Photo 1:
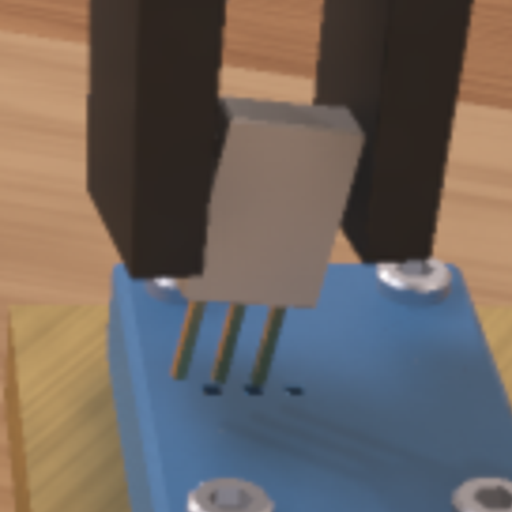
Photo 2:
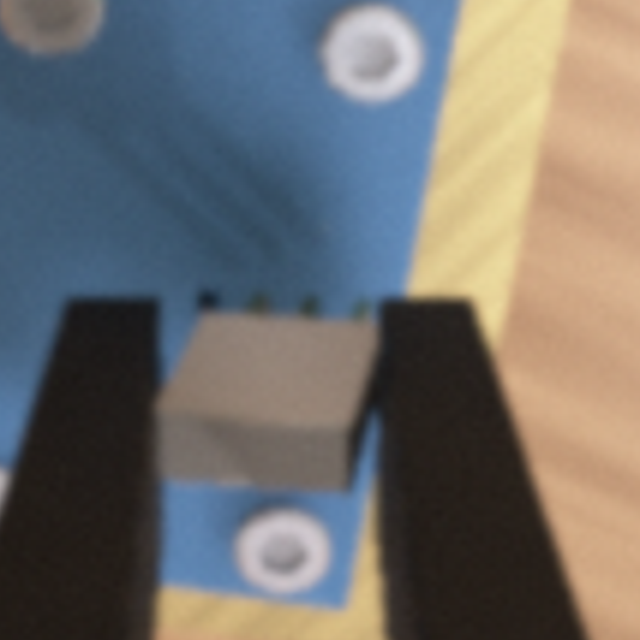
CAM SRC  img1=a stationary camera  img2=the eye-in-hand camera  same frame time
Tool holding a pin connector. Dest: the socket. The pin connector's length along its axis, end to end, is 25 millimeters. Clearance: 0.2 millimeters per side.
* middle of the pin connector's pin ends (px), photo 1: (217, 379)
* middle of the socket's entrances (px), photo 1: (254, 388)
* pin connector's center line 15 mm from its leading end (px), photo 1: (261, 221)
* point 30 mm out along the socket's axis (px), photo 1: (284, 64)
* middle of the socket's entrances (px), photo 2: (258, 309)
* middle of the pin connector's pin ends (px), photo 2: (312, 303)
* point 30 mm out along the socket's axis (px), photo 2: (257, 509)
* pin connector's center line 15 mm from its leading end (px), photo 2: (278, 388)
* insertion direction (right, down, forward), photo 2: [0.00, -0.34, 0.94]
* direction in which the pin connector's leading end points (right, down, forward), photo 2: [0.16, -0.32, 0.94]
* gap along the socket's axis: 2 mm
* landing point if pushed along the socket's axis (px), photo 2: (312, 292)
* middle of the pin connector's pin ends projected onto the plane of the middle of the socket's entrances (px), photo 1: (216, 400)

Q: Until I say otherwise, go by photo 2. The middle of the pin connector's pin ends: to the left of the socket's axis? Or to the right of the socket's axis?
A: right

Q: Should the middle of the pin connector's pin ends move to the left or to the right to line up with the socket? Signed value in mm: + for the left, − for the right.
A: 4

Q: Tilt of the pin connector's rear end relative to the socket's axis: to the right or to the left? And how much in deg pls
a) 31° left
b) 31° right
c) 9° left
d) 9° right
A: c

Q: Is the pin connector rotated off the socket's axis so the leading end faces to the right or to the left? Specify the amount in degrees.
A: 9° right

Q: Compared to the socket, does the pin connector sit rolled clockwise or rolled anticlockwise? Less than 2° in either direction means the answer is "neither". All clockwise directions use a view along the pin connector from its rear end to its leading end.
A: anticlockwise

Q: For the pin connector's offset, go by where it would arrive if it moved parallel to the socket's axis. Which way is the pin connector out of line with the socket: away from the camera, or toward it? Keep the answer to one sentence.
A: It is out of line toward the camera.

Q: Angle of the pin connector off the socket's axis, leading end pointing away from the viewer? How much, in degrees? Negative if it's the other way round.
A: 2

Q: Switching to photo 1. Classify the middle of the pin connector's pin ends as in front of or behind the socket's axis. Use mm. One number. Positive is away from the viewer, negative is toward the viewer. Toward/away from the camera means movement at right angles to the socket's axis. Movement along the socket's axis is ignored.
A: -2

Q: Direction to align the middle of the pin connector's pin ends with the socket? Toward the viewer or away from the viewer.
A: away
